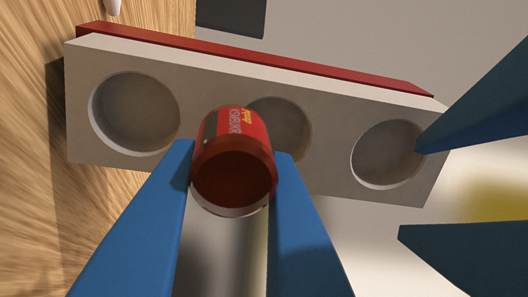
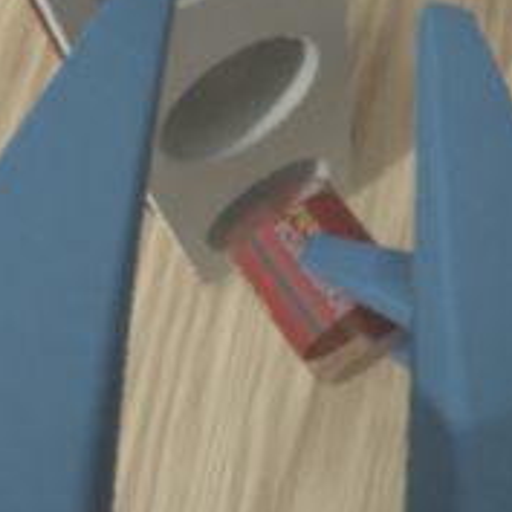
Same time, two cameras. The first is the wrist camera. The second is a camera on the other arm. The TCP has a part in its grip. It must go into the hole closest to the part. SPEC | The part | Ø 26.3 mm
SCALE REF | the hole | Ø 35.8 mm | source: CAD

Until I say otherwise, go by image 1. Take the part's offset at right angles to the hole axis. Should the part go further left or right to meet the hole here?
right

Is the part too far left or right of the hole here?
left

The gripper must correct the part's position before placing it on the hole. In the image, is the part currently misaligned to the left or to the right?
To the left

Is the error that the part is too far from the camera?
No

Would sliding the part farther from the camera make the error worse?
No

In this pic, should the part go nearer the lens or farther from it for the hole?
Farther
